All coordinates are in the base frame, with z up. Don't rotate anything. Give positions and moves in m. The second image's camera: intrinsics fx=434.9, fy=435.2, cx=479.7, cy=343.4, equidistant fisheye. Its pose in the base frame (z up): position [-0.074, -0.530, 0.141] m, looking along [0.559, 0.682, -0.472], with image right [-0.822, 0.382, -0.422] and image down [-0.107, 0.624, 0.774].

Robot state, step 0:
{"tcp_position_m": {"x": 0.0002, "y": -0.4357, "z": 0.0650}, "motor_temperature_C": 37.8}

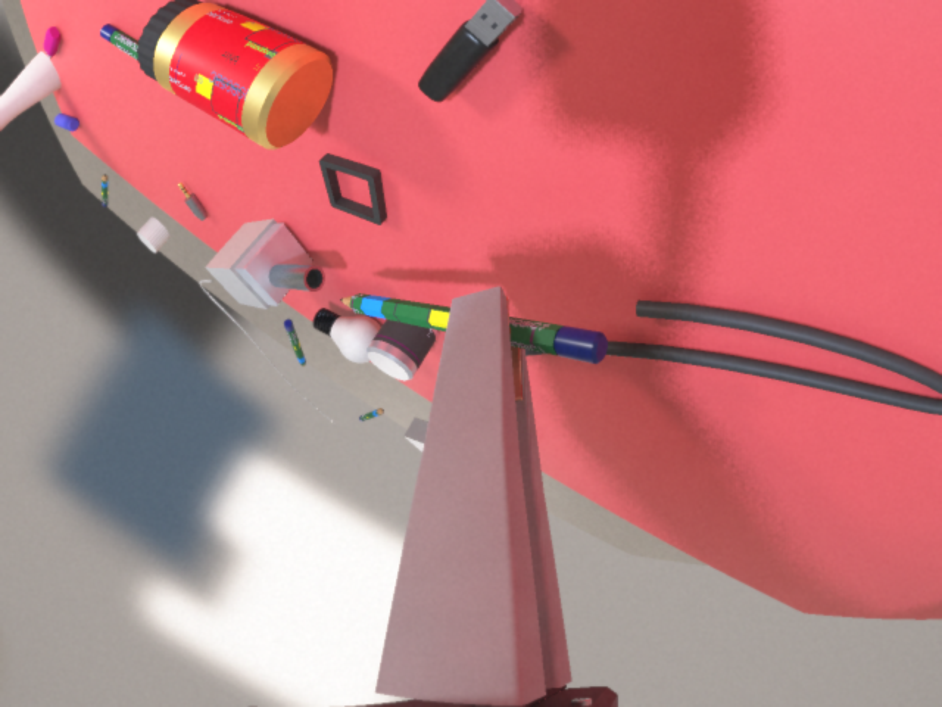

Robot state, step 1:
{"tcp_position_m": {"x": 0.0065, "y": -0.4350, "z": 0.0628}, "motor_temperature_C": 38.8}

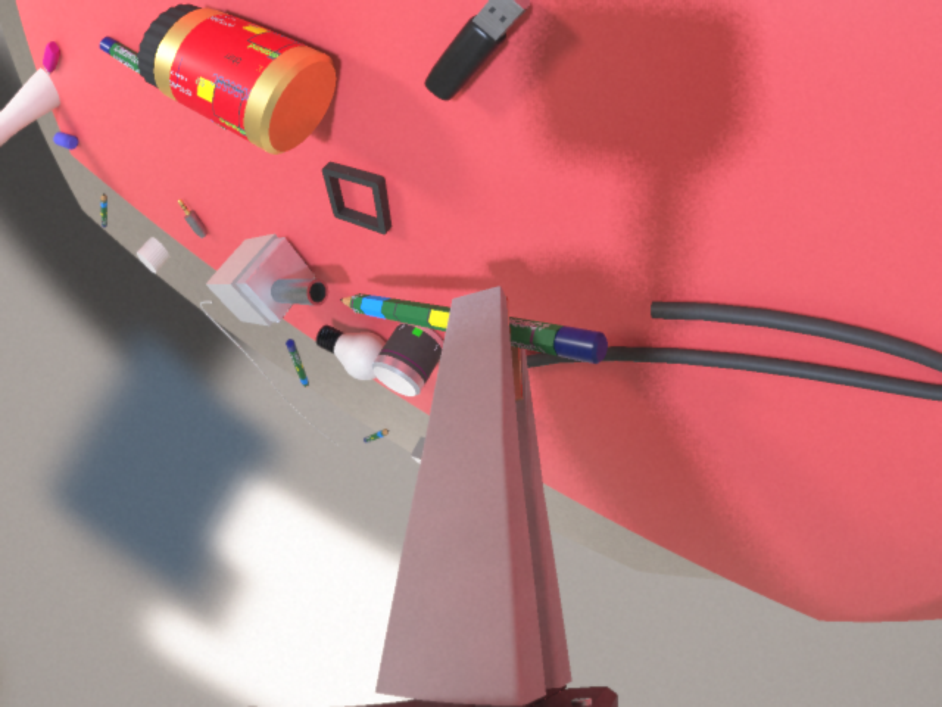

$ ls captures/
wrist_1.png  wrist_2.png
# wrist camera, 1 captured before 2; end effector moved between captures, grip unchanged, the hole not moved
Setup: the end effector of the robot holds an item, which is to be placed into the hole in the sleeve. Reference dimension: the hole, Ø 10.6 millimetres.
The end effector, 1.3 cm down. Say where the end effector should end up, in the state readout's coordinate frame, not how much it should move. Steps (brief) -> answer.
Now at {"x": 0.0065, "y": -0.4350, "z": 0.0628}
Move by {"x": 0.0000, "y": 0.0000, "z": -0.0130}
x: 0.0065 + 0.0000 = 0.0065
y: -0.4350 + 0.0000 = -0.4350
z: 0.0628 - 0.0130 = 0.0498
Final answer: {"x": 0.0065, "y": -0.4350, "z": 0.0498}
